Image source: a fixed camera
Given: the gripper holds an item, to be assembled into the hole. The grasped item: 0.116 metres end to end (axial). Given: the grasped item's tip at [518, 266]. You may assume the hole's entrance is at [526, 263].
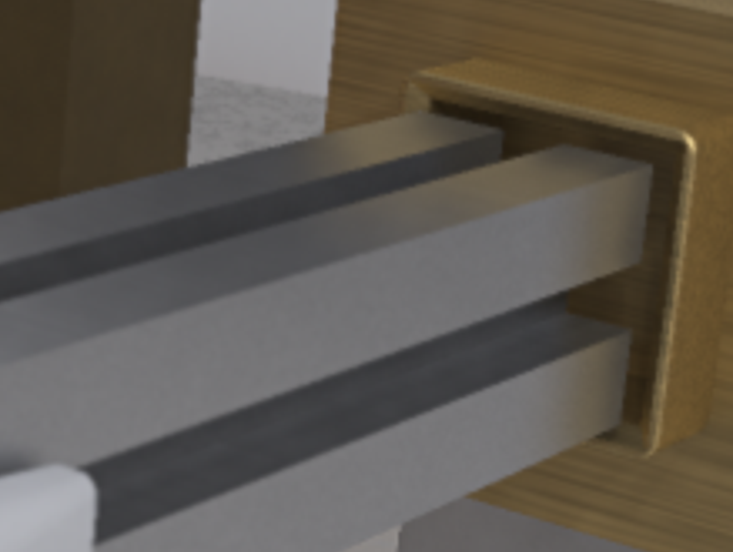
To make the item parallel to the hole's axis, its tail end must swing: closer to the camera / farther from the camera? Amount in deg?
0 deg
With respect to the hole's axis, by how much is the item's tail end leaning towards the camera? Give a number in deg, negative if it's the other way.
0
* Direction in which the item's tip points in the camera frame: [0.53, -0.16, 0.83]
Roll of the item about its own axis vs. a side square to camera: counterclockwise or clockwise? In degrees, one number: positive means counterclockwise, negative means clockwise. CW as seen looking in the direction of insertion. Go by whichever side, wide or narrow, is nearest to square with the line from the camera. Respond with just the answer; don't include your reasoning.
-29
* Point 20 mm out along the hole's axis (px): [435, 294]
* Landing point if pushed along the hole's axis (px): [526, 263]
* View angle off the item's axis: 31 deg
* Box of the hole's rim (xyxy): [393, 100, 668, 431]
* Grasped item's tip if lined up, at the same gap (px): [518, 266]
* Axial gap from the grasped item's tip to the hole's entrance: 1.7 mm
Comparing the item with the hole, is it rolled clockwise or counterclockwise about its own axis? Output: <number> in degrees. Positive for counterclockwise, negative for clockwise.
0
